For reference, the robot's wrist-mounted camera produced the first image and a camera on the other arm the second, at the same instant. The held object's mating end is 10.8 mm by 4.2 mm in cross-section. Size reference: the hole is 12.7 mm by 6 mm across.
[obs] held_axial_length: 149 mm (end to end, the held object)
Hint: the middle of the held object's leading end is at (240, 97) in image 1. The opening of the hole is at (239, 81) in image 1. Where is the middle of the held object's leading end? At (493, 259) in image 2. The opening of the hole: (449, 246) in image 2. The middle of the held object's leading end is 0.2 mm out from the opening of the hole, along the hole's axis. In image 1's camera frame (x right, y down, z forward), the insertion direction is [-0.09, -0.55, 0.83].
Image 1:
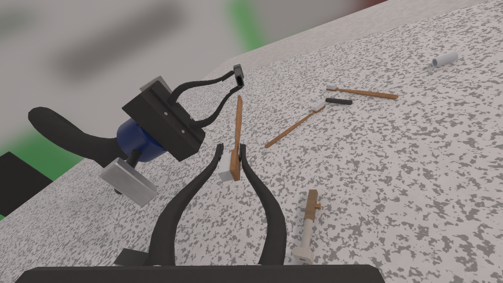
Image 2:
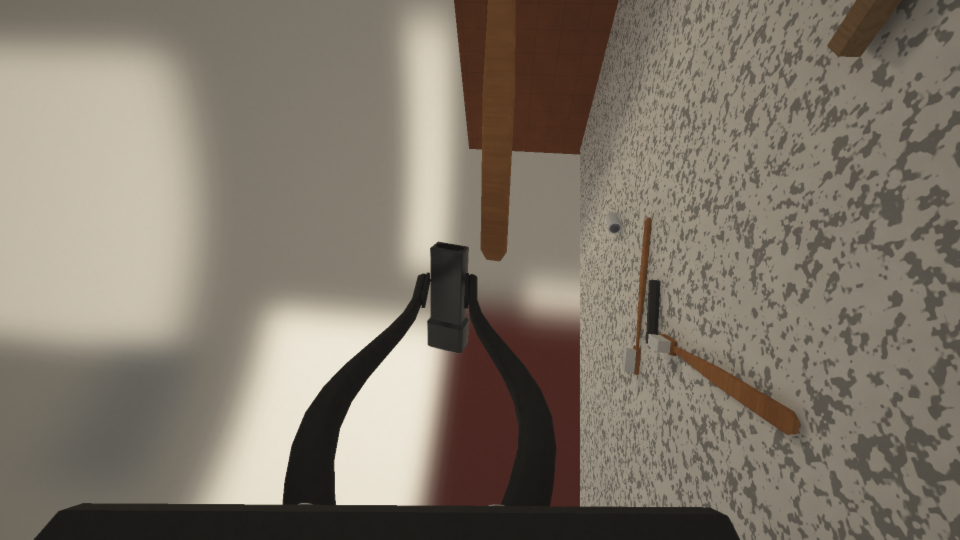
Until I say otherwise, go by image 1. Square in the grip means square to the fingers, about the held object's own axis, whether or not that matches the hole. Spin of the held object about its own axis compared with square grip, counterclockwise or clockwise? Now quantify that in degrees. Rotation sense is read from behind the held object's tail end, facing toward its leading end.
Counterclockwise, 17 degrees
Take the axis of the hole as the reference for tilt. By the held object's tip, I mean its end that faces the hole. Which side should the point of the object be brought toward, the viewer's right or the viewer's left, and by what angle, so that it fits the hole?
The viewer's left, 4°
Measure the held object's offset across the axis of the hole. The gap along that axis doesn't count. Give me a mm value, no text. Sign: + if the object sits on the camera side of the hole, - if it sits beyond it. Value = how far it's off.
-22
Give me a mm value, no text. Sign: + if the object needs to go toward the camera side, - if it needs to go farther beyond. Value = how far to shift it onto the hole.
22
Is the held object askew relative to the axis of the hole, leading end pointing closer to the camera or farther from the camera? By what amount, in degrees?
Farther, 1 degree
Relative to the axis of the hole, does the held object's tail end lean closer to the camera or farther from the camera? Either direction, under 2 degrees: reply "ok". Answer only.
ok
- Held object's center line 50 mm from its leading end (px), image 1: (239, 114)
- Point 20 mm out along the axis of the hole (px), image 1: (240, 86)
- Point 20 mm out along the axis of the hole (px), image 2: (450, 201)
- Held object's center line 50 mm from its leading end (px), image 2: (497, 129)
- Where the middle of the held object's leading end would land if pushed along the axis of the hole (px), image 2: (493, 259)
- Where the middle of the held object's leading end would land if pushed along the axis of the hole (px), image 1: (240, 97)
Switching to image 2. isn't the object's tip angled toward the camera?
no
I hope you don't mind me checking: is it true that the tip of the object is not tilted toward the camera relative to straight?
Yes
